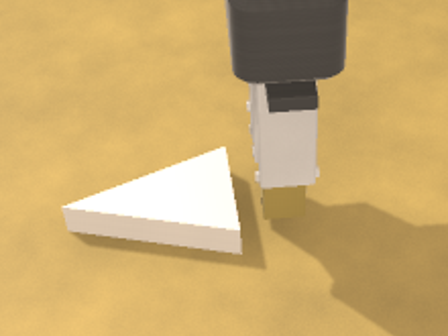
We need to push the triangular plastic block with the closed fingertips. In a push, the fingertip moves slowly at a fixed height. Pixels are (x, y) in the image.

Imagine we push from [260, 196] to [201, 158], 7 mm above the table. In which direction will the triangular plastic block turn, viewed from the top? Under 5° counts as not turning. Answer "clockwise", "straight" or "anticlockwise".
anticlockwise
